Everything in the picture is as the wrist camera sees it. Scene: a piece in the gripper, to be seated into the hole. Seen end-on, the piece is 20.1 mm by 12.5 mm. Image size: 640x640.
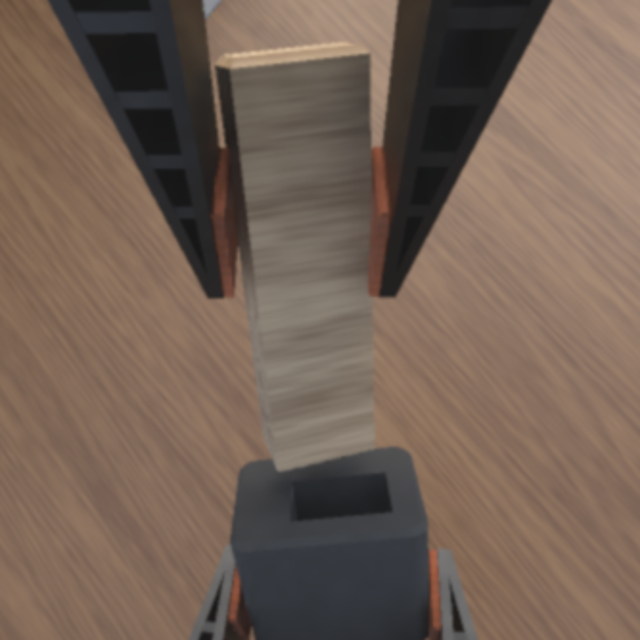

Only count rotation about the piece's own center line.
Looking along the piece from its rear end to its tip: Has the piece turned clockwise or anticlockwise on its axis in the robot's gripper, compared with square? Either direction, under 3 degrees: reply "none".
Anticlockwise
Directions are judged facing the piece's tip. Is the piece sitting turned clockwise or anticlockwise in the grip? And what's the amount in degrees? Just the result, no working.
16 degrees clockwise
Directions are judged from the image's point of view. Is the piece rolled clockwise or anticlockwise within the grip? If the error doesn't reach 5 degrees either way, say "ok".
Anticlockwise
